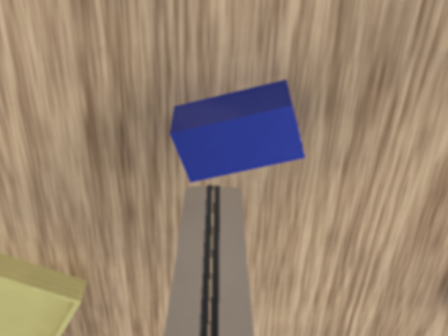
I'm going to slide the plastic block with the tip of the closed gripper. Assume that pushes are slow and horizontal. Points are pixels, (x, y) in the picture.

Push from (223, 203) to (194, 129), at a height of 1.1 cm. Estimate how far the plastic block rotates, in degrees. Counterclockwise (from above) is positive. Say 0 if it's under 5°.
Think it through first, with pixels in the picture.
In the picture, it goes mostly up.
The center of mass is at (237, 131).
The push's line passes left of the center of mass.
Pushing up, left of the center of mass, turns it clockwise.
Answer: -35
